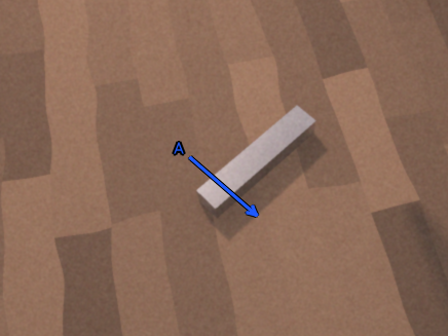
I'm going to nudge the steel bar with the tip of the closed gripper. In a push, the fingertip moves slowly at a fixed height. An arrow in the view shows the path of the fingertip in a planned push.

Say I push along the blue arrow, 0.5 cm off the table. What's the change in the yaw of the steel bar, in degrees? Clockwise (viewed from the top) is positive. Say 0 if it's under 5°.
-40
